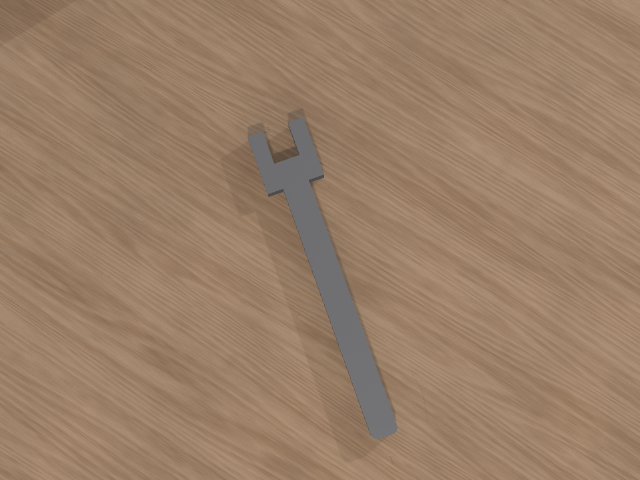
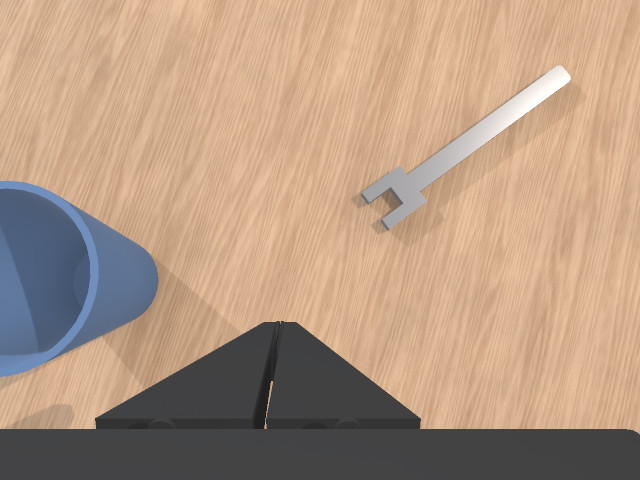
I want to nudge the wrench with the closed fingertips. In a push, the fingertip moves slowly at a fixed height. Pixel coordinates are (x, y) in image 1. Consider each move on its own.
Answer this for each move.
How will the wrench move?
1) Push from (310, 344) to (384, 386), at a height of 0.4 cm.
It slides, and turns counterclockwise by about 10° (seen from above).
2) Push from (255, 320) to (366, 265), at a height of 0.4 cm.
It slides, and turns counterclockwise by about 25° (seen from above).
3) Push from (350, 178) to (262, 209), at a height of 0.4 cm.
It slides, and turns counterclockwise by about 25° (seen from above).
